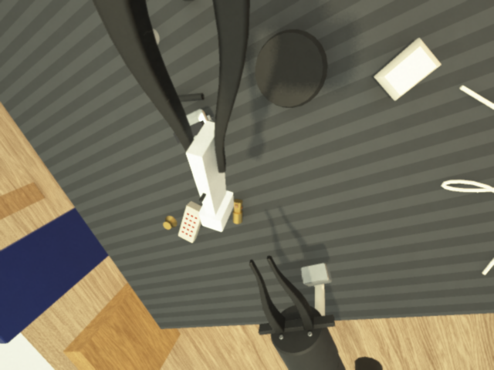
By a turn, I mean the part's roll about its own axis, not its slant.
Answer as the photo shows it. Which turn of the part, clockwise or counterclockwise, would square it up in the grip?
counterclockwise
